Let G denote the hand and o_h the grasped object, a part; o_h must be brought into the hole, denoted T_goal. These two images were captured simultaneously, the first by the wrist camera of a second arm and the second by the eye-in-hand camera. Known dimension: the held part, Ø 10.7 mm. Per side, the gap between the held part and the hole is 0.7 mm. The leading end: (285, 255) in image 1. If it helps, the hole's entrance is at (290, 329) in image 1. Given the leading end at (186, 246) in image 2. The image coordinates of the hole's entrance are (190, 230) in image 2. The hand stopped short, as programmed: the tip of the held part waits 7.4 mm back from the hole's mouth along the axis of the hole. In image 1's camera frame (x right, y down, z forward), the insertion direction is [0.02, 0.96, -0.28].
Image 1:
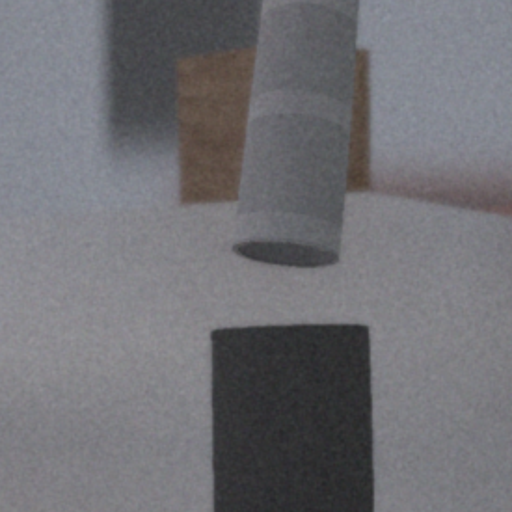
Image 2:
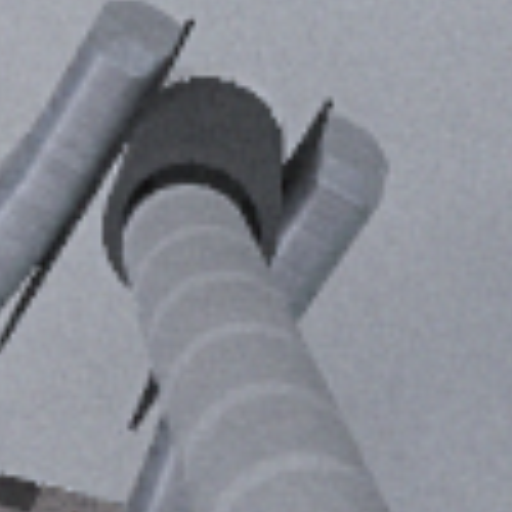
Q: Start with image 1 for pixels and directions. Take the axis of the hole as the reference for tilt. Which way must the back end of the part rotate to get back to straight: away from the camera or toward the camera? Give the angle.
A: Toward the camera, 5°
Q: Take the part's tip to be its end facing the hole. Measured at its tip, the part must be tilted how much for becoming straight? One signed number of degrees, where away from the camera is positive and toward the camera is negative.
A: +5°
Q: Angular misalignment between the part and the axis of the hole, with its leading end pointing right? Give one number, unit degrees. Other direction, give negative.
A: -8
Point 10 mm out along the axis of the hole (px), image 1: (287, 228)
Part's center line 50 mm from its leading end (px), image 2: (268, 460)
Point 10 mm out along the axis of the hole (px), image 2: (183, 261)
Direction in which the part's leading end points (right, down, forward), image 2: [-0.20, -0.10, 0.98]
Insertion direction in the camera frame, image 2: [-0.04, -0.09, 0.99]
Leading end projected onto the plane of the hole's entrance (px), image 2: (191, 224)
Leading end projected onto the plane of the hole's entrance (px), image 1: (287, 329)
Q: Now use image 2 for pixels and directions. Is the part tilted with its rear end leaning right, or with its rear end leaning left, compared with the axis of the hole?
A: Right
